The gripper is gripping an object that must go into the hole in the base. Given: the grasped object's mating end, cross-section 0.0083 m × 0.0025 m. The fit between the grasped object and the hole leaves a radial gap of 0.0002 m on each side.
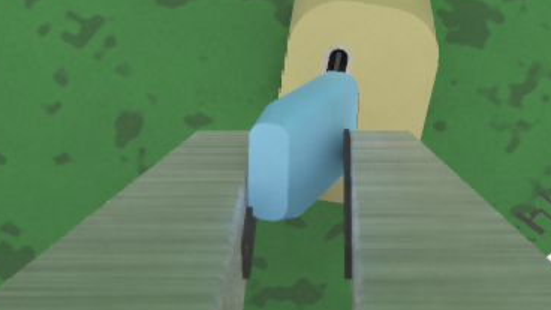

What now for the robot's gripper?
Swing the object's back end 16° right and 15° farther from the camera, pivoting on its tip. Turn it 10° clockwise, as seen from its back end. Shift the object 2.4 mm left and 2.7 mm closer to the camera. Then push it straight in.
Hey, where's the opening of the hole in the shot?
[335, 74]
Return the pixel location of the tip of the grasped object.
[350, 111]
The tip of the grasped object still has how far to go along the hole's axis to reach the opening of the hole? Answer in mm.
7.0 mm
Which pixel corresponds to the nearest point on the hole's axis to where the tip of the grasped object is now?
[334, 94]
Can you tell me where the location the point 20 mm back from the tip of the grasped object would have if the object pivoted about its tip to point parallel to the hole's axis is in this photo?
[350, 182]
